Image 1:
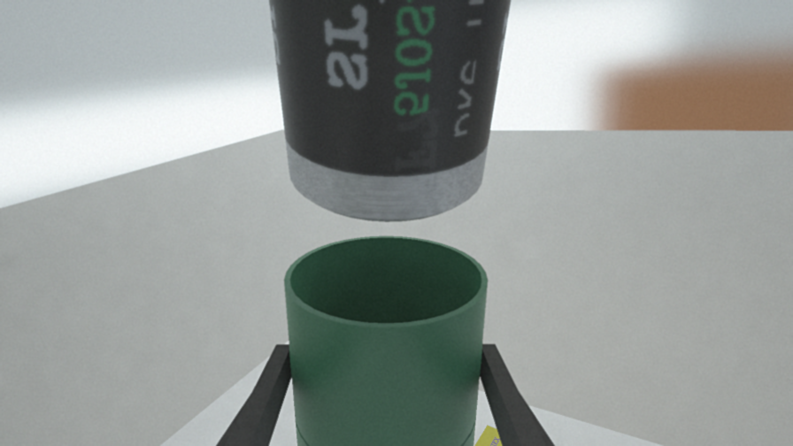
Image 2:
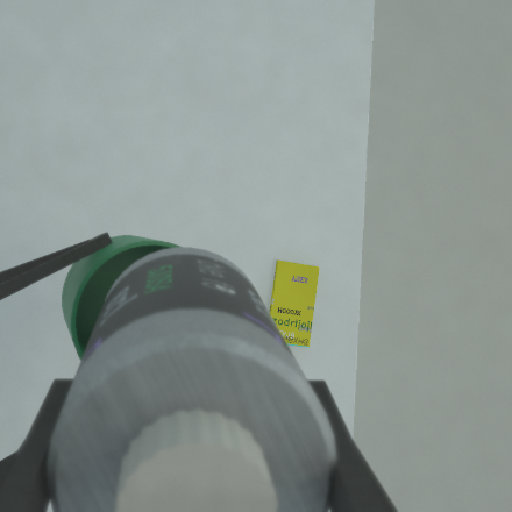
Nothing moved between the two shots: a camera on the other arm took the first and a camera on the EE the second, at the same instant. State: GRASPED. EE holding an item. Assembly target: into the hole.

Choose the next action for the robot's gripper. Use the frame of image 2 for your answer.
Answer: Tilt the item's back end 13 degrees right and 7 degrees up in the image, pivoting on its leading end. Move the item 4.9 mm left and 2.3 mm down in the image. Then push it straight in.
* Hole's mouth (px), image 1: (386, 272)
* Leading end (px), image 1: (386, 171)
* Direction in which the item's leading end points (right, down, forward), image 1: [-0.03, 0.82, 0.57]
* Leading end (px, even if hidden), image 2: (183, 326)
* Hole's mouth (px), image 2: (151, 319)
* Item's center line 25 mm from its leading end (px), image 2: (184, 352)
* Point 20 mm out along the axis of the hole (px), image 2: (162, 328)
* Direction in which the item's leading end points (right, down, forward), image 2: [-0.04, -0.13, 0.99]
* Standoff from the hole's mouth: 29.8 mm
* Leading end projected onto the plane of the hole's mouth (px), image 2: (163, 312)
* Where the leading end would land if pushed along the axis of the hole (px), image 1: (386, 264)

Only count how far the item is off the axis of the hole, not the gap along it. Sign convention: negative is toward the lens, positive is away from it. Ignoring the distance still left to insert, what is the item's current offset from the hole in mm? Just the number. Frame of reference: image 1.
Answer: 5.4

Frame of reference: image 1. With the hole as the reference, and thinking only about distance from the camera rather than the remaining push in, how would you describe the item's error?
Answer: Further from the camera than the target
